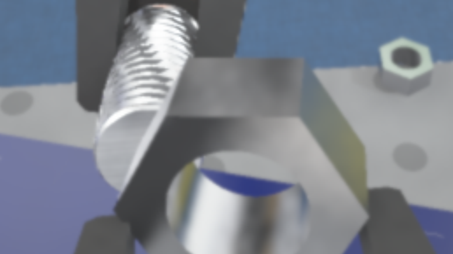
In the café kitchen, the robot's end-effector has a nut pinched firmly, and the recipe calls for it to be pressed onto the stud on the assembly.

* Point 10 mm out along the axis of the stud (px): (142, 218)
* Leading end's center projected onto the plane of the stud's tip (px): (248, 119)
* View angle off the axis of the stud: 34°
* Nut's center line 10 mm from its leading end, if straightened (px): (258, 210)
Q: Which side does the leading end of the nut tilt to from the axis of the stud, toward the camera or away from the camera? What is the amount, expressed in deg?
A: 1° toward
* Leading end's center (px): (250, 143)
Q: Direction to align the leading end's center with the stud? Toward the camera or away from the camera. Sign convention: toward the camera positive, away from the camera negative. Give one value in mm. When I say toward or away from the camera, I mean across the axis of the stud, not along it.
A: -4
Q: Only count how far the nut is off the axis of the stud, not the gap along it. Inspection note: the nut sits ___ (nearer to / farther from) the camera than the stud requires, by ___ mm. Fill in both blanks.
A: Nearer to, 4 mm
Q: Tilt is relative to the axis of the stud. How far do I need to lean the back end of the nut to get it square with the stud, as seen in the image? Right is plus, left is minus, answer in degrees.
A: 10°
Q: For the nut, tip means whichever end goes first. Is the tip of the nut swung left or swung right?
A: It's swung right.
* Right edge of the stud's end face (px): (204, 153)
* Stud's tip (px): (148, 154)
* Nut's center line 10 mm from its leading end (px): (238, 211)
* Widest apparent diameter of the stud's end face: 111 px
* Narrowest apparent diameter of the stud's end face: 94 px
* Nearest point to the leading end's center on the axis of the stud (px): (146, 180)
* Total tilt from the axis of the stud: 10°
